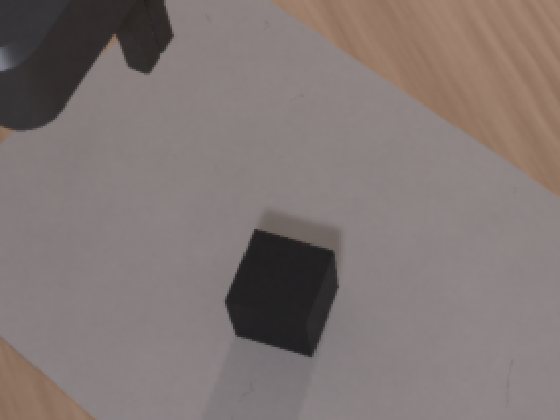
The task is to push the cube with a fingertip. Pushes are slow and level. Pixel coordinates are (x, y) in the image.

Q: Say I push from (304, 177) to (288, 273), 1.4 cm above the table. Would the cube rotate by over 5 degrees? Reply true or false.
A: false
